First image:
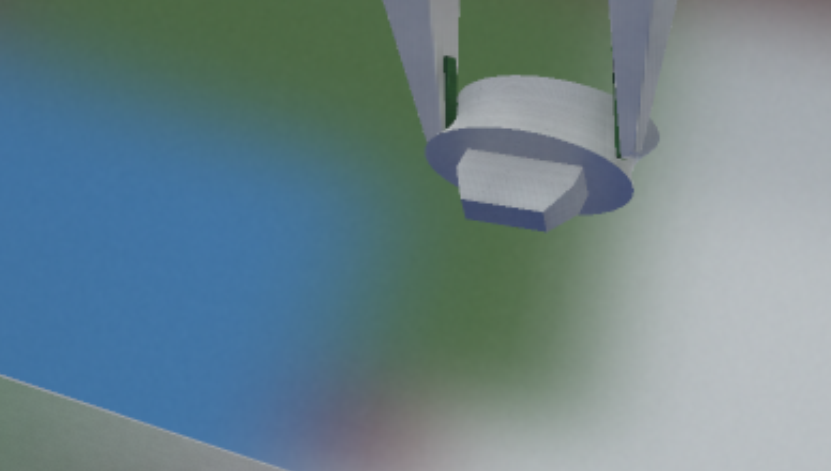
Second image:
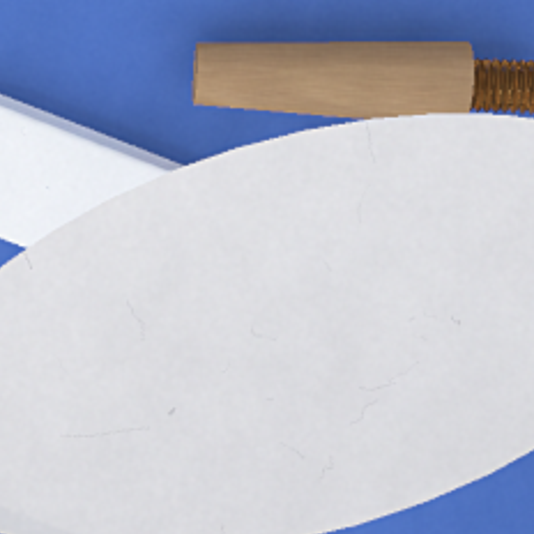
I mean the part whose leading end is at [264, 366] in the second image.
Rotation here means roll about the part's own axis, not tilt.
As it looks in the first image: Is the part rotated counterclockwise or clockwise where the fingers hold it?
clockwise

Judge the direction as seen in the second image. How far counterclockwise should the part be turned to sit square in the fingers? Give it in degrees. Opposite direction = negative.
-16

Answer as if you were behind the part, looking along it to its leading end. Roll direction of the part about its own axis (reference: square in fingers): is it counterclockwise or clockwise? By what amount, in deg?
16 degrees counterclockwise

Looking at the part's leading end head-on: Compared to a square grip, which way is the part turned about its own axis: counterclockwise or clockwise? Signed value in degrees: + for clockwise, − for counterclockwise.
16
